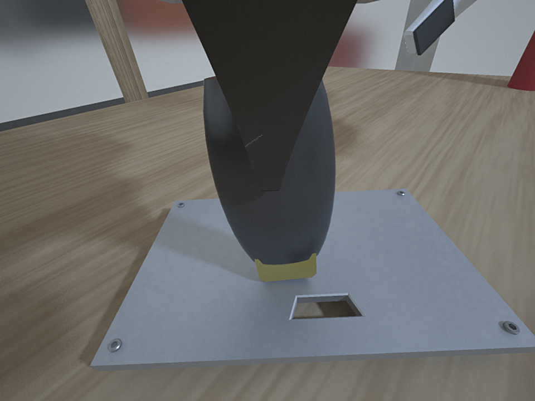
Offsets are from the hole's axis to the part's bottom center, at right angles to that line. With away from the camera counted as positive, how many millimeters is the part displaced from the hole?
10.6 mm
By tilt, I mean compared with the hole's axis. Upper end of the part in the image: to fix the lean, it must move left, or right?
right
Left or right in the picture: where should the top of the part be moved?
Right
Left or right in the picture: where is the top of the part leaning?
Left
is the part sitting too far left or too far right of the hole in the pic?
too far left
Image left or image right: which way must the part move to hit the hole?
Image right
